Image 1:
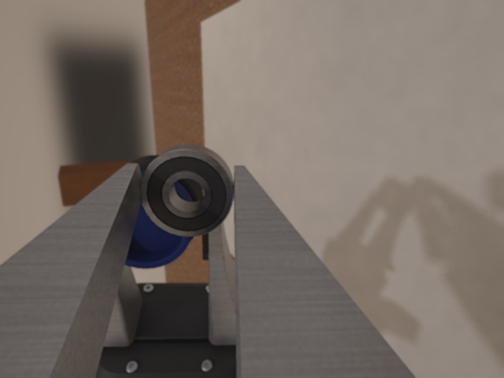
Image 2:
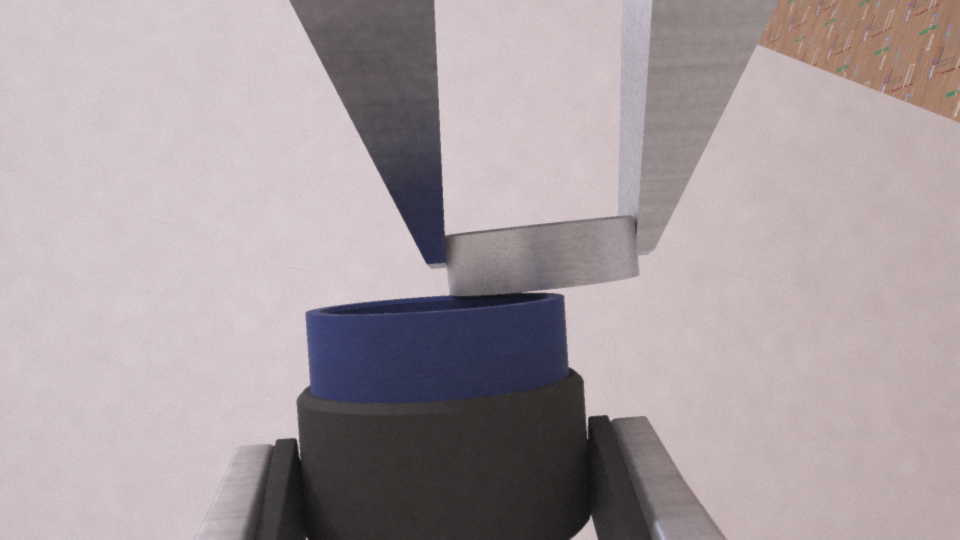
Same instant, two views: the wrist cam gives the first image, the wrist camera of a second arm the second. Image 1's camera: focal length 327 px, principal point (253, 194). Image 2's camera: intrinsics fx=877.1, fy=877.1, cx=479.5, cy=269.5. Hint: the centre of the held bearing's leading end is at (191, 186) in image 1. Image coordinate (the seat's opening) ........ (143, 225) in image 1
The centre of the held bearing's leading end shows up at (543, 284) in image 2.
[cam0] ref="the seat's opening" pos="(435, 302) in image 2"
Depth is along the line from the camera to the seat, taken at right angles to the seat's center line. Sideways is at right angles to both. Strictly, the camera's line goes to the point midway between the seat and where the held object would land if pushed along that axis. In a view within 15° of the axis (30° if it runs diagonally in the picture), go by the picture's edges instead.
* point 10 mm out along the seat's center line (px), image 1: (133, 241)
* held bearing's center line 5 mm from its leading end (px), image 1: (188, 192)
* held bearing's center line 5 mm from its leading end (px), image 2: (539, 243)
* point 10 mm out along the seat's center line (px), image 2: (429, 210)
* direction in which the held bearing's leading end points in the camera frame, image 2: [0.11, 0.99, 0.03]
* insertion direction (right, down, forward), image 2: [0.06, 1.00, 0.03]
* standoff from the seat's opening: 0.7 mm
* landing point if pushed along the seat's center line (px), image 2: (544, 289)
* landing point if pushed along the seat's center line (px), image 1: (191, 186)
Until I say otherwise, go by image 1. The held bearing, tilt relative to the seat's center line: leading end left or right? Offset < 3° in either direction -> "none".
none
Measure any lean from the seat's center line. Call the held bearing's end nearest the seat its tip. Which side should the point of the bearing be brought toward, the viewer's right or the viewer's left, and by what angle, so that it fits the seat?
The viewer's left, 2.2°
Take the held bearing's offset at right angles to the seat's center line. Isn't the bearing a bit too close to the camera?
Yes
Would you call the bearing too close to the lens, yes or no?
Yes
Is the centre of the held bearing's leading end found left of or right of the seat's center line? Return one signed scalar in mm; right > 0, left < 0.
7.0
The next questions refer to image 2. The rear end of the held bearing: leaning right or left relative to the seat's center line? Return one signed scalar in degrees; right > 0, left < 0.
-2.5
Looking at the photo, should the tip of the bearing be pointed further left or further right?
It should be pointed further left.
